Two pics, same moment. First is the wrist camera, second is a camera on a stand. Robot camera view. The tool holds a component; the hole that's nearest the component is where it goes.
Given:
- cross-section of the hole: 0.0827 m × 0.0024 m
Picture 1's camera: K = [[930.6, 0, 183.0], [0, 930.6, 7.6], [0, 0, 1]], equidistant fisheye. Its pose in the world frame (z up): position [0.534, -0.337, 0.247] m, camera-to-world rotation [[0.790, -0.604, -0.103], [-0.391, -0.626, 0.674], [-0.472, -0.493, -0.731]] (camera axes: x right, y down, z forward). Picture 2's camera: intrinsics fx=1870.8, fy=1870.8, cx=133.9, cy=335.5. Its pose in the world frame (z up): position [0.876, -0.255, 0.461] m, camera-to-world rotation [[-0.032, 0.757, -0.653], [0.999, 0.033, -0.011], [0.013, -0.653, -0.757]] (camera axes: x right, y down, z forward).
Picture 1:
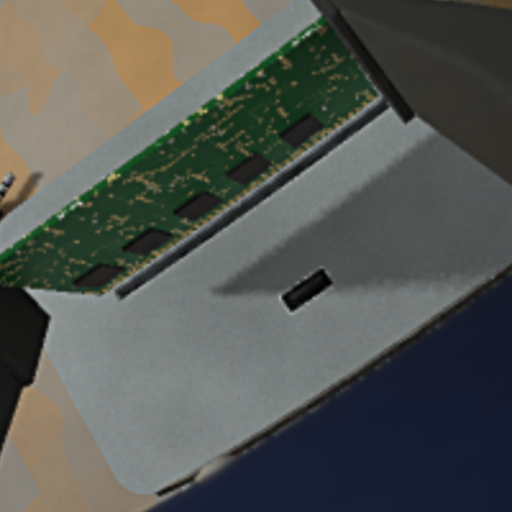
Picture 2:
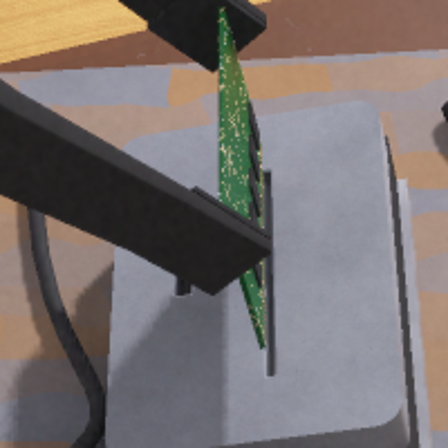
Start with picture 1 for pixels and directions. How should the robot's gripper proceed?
It's lined up and straight, so push it straight in.
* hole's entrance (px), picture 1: (249, 203)
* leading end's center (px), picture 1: (236, 198)
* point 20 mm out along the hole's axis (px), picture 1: (224, 192)
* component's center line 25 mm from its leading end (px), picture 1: (199, 182)
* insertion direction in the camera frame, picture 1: [0.36, 0.32, 0.88]
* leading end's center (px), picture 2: (261, 243)
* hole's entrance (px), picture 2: (268, 267)
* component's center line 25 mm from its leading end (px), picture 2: (244, 183)
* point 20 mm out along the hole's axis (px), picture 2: (254, 222)
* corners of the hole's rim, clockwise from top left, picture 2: (262, 173), (270, 172), (274, 371), (265, 372)
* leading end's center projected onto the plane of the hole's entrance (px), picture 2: (268, 267)
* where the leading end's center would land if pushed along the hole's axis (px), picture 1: (249, 203)

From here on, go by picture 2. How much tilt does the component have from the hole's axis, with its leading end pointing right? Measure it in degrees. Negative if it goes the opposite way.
0
